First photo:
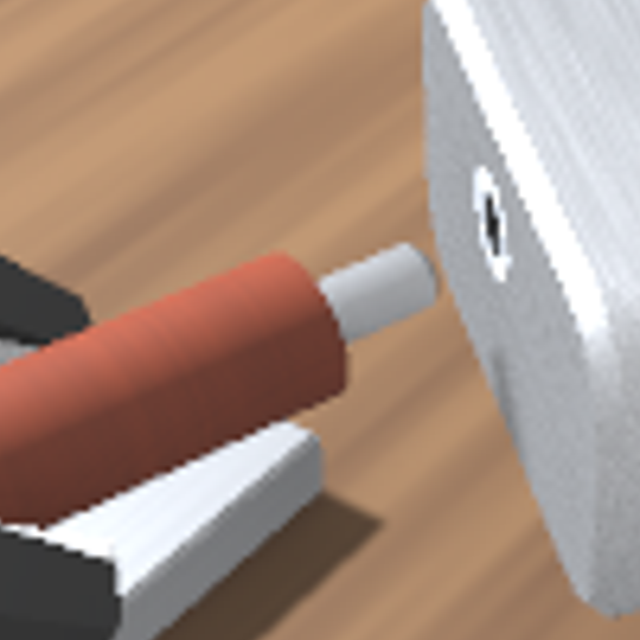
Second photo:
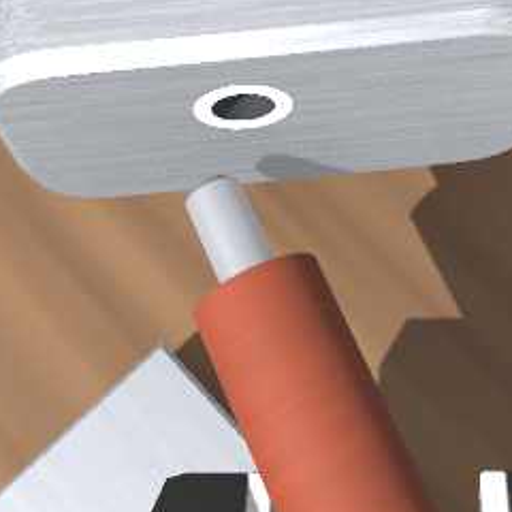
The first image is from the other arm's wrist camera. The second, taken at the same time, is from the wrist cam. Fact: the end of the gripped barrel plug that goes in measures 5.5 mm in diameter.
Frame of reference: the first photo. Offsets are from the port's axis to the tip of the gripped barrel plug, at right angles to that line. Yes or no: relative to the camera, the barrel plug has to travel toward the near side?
Yes

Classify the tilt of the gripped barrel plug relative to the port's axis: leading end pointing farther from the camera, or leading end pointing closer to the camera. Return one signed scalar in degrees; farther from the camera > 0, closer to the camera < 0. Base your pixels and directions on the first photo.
15

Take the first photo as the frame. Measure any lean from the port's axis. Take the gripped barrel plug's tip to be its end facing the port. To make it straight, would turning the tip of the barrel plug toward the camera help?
Yes

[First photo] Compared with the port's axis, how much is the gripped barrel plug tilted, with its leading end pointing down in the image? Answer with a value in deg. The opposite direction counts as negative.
-13

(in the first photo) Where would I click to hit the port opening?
[492, 224]

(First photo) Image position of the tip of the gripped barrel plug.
[425, 271]

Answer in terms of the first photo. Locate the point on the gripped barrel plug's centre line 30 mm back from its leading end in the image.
[80, 422]

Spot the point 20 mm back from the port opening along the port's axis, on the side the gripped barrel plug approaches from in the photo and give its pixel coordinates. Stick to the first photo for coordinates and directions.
[230, 266]

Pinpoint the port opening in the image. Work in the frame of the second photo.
[243, 107]

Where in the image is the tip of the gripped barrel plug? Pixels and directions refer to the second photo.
[209, 186]

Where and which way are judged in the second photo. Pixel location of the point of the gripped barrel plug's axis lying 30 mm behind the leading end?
[345, 486]

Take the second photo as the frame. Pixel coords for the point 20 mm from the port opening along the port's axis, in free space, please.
[256, 322]

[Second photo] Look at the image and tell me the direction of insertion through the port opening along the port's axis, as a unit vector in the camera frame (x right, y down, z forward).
[-0.11, -0.87, 0.48]

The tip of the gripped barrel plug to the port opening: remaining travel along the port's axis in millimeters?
4.4 mm

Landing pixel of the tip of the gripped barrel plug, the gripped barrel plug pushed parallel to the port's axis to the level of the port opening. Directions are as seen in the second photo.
[207, 143]

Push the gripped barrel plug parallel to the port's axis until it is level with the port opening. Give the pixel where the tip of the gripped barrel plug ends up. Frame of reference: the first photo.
[479, 262]

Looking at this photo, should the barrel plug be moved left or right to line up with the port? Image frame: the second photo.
It should be moved right.

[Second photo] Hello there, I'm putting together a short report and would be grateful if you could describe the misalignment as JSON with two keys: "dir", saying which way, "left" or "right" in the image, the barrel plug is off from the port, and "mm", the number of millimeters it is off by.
{"dir": "left", "mm": 3.5}
